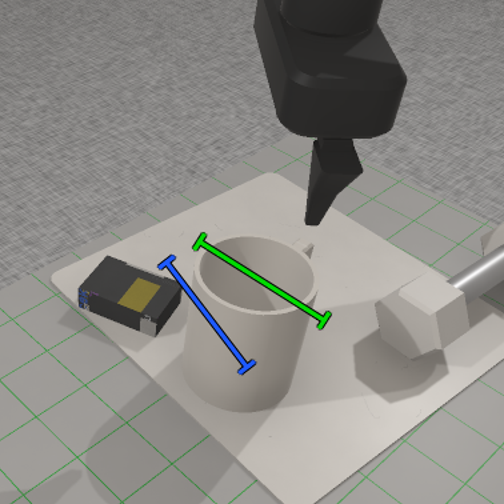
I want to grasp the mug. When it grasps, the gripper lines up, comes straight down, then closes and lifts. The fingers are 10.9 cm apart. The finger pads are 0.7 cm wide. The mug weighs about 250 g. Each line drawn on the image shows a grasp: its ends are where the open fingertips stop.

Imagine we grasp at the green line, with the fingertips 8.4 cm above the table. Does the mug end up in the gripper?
Yes
